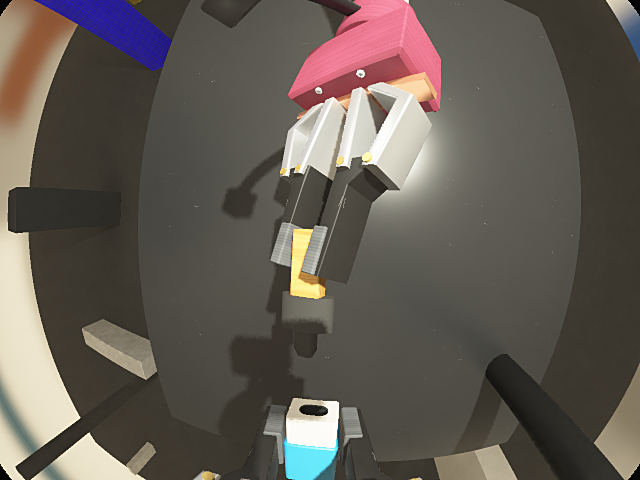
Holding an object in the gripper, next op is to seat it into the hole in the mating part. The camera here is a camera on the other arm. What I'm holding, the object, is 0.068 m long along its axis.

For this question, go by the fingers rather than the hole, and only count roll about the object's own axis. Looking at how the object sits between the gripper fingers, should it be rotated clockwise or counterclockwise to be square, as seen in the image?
Clockwise
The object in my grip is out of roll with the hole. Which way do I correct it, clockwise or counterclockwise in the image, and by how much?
Counterclockwise, by 15°.
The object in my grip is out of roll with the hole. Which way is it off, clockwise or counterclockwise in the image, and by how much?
Clockwise, by 15°.
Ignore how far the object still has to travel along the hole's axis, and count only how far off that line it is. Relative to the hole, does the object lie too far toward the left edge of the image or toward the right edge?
It lies too far toward the left edge.
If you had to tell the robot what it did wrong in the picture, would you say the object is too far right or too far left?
I'd say it's too far left.
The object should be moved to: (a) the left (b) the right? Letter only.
b
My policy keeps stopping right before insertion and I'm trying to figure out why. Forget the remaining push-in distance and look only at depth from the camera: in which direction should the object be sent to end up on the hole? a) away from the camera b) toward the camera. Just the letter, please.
b
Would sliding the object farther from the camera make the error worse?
Yes
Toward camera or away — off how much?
25.1 mm away from the camera.
